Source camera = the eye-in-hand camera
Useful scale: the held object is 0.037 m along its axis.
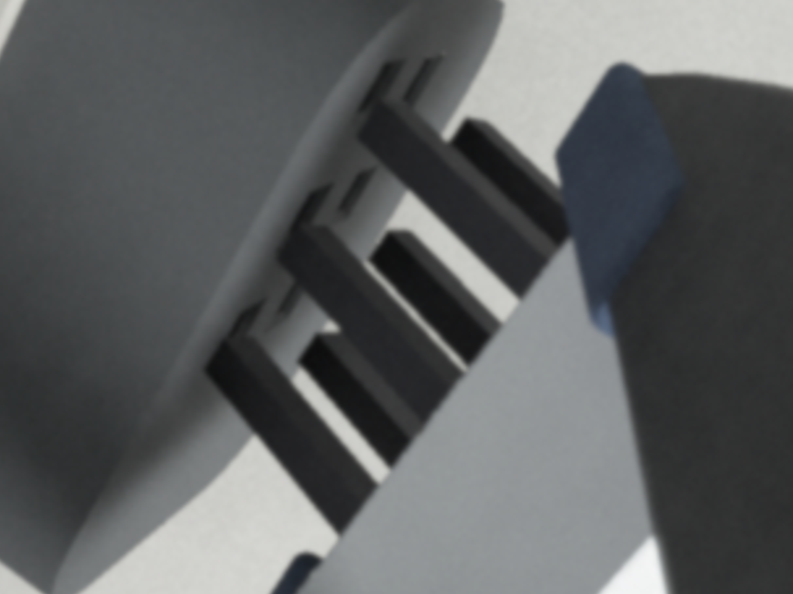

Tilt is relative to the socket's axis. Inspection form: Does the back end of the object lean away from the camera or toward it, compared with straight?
The back end leans 18.6° toward the camera.

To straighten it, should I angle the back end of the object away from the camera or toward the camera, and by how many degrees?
Away from the camera, 18.6 degrees

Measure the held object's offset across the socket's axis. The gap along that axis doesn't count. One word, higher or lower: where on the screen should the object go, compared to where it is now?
higher

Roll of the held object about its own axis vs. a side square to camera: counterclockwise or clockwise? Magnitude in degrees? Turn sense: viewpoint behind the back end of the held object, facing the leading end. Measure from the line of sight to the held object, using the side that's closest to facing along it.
Counterclockwise, 25.2°

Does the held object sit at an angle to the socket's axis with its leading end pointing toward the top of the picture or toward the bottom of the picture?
Up

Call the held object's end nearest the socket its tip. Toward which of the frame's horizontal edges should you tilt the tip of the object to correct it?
Toward the bottom edge

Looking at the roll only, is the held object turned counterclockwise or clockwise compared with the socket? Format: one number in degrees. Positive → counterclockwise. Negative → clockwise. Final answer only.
1.6

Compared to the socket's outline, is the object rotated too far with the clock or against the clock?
against

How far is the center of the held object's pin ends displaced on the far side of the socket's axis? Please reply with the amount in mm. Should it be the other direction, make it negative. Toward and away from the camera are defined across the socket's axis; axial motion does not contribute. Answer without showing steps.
-3.9
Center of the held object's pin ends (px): (347, 243)
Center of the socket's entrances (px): (330, 206)
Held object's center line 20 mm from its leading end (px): (504, 410)
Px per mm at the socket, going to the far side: 2.4
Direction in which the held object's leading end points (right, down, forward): [-0.63, -0.66, 0.41]
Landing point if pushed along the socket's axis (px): (310, 218)
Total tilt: 21.3°
